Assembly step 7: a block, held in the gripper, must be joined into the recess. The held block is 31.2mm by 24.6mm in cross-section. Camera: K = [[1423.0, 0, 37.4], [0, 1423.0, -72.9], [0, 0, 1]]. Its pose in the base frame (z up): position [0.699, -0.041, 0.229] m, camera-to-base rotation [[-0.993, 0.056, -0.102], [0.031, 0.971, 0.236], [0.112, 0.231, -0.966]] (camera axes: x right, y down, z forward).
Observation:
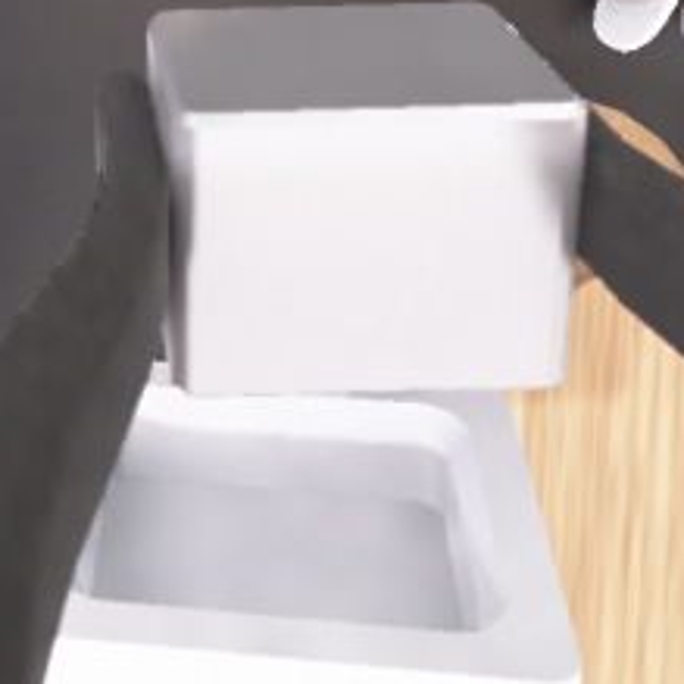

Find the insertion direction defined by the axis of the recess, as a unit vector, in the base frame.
[0.00, 1.00, -0.04]
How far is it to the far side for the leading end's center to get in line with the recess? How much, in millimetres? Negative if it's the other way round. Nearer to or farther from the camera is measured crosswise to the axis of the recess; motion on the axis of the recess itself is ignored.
-4.0
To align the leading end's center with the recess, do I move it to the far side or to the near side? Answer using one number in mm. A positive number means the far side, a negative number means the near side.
-4.0
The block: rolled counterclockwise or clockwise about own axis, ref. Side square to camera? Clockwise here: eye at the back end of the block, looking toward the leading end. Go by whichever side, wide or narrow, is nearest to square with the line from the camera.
Counterclockwise
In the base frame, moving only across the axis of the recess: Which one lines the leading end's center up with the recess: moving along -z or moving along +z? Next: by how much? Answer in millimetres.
2.2 mm +z
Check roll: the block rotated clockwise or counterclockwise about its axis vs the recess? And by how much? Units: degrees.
9° counterclockwise
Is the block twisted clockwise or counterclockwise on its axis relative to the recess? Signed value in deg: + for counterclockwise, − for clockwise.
9
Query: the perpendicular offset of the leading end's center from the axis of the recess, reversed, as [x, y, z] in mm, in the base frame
[6.0, 0.1, 2.2]
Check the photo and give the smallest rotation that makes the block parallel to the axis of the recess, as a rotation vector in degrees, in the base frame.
[0, 0, 0]
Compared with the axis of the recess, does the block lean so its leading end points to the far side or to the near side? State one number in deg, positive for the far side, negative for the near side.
0
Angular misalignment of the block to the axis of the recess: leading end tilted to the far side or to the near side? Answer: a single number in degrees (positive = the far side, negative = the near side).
0
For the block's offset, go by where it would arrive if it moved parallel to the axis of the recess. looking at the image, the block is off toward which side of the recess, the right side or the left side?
the right side
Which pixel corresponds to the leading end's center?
[339, 314]
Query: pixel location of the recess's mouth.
[275, 493]
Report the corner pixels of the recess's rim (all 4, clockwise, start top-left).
[107, 394], [446, 417], [486, 617], [74, 581]
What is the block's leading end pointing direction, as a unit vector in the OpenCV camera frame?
[0.03, 0.96, 0.28]
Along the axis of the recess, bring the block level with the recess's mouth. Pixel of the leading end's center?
[333, 470]
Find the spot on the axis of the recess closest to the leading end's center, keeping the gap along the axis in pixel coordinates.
[278, 334]
